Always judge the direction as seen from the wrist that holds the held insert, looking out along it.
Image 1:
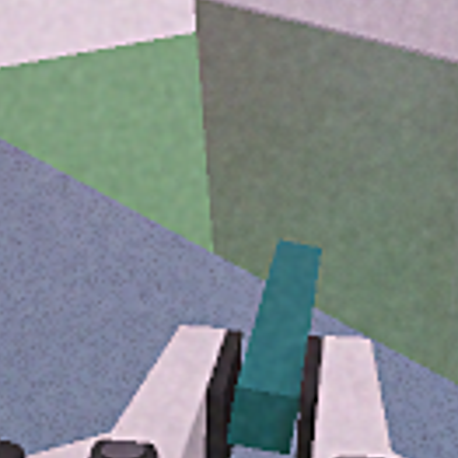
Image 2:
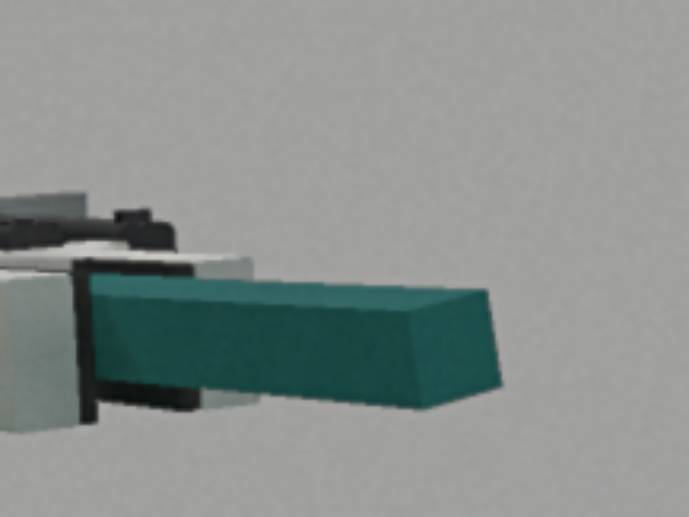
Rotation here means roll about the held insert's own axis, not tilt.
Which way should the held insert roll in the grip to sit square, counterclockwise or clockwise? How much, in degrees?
7 degrees counterclockwise
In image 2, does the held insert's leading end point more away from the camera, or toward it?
Toward
